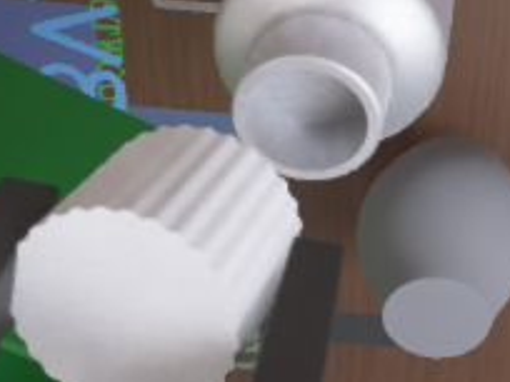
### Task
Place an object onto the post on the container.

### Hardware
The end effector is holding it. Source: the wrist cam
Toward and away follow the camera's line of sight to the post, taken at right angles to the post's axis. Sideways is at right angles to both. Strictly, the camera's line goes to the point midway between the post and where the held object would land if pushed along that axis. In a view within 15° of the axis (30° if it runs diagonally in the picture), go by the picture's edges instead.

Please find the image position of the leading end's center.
[200, 220]
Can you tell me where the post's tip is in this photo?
[306, 121]
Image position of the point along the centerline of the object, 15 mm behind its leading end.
[145, 287]
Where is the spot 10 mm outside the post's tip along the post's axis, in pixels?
[293, 160]
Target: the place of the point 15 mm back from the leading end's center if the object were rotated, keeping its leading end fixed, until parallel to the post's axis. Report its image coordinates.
[164, 302]
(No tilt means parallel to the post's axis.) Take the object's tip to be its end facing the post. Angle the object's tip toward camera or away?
toward
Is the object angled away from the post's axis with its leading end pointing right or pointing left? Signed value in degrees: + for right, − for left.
10.9
